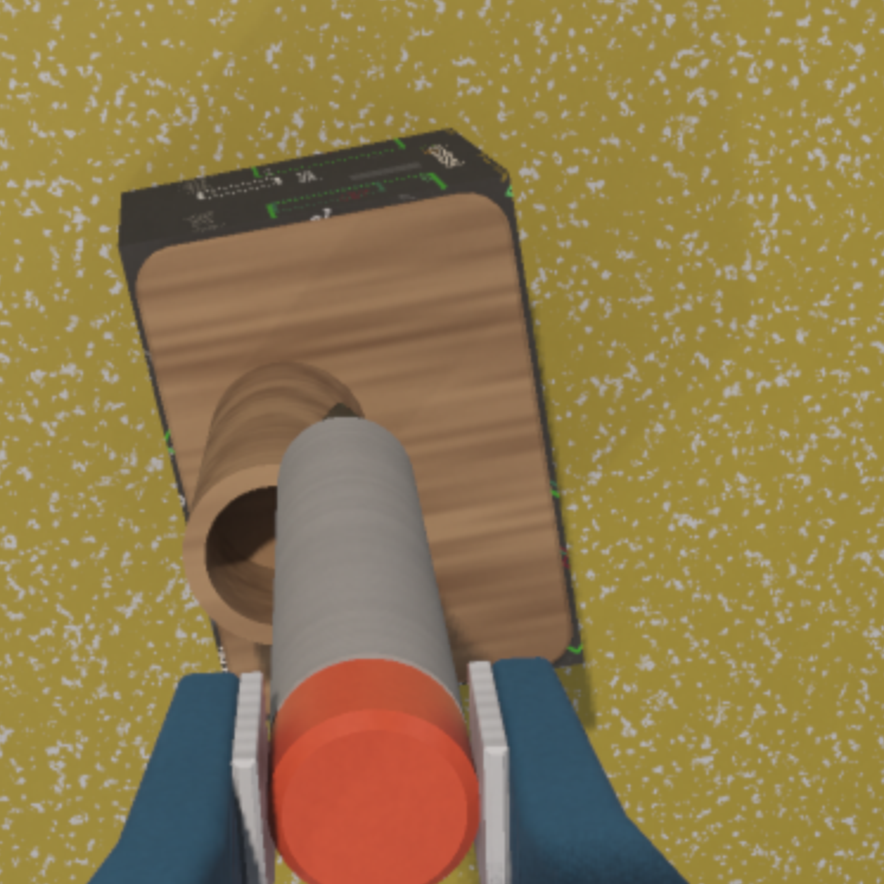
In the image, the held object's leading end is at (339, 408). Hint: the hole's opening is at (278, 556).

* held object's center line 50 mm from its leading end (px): (350, 529)
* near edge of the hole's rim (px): (282, 486)
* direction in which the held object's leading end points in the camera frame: [-0.09, -0.42, 0.90]
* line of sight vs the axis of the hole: 19°
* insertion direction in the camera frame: [-0.06, -0.44, 0.89]
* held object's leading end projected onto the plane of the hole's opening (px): (340, 375)
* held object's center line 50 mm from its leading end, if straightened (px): (338, 543)

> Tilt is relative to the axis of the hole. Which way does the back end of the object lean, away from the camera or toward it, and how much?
Toward the camera, 2 degrees.

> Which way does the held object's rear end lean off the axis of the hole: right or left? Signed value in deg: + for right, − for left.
1

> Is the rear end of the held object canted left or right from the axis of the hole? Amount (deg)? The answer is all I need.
right, 1°

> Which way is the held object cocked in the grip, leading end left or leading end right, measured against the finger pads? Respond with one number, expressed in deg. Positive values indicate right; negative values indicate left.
-1

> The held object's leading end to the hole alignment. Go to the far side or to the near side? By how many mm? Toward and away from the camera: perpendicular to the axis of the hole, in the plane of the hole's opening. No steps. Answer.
far side, 24.7 mm
